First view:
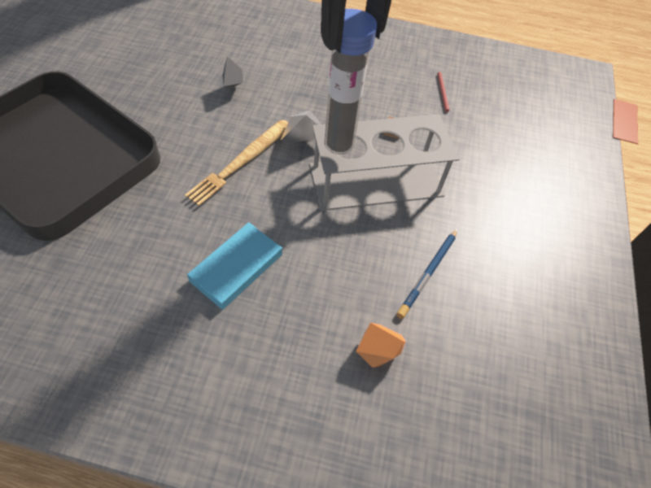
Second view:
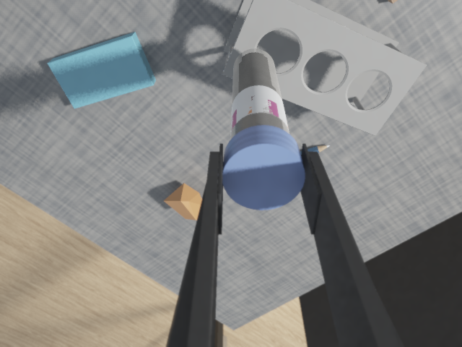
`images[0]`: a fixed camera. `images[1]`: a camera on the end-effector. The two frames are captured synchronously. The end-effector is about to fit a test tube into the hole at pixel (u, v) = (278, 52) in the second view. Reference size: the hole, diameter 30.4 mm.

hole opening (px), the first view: (349, 146)
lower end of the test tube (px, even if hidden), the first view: (339, 143)
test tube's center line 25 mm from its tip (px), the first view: (341, 123)
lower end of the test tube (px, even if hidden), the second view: (253, 68)
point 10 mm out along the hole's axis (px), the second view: (279, 57)
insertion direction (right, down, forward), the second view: [0.00, -0.58, 0.82]
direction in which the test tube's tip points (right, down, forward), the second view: [0.02, -0.59, 0.81]
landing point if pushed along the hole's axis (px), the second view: (252, 60)
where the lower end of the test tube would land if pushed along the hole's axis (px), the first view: (337, 156)
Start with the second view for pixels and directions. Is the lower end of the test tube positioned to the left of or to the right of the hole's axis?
left
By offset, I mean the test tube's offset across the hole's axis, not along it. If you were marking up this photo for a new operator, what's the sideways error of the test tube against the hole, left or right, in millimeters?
Left, 18.0 mm
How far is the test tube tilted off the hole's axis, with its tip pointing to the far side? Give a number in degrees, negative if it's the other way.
0
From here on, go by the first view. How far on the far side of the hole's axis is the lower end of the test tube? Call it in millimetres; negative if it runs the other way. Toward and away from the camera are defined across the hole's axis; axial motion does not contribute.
-15.1
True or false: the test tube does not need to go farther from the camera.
False
